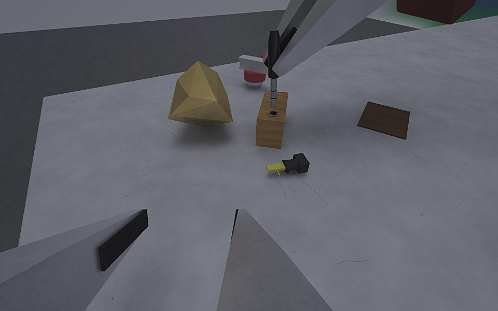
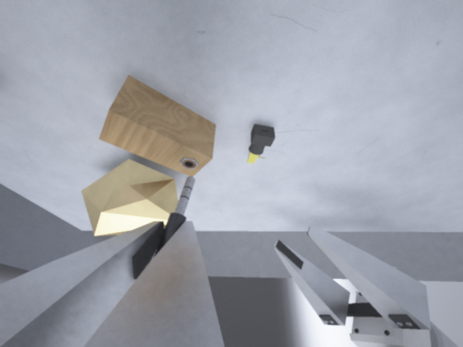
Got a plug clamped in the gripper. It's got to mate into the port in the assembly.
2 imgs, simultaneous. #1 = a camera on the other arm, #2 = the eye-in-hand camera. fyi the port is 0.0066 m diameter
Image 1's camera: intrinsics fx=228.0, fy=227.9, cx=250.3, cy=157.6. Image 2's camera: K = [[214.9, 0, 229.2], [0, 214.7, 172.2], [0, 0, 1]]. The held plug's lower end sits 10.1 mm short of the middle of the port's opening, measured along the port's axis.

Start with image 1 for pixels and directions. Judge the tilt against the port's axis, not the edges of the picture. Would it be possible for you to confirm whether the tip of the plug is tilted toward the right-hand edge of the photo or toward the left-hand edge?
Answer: It is tilted toward the right-hand edge.
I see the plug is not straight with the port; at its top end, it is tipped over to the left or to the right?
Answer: It is tipped to the left.
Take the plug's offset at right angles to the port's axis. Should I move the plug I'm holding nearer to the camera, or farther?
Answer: I should move it farther.
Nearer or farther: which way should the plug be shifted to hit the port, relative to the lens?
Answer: Farther
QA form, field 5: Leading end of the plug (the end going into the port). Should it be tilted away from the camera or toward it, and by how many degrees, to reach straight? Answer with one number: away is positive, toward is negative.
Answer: 7.1°
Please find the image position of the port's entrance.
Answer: [273, 113]
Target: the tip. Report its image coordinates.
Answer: [273, 106]
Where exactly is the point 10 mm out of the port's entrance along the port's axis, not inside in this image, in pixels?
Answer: [274, 104]
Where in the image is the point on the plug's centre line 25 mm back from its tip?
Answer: [273, 82]
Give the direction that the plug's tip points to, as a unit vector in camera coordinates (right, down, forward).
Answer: [0.04, 0.83, 0.56]
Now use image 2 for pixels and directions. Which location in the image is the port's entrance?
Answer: [188, 164]
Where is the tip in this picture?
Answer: [191, 178]
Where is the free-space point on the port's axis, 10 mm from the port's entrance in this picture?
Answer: [186, 175]
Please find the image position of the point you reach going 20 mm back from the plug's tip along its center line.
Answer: [183, 202]
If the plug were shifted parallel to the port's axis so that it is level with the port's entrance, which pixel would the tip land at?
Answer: [193, 166]
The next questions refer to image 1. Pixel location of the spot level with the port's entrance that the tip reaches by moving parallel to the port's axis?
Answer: [272, 114]
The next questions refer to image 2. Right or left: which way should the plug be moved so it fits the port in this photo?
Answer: left
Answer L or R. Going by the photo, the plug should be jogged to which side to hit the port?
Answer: L
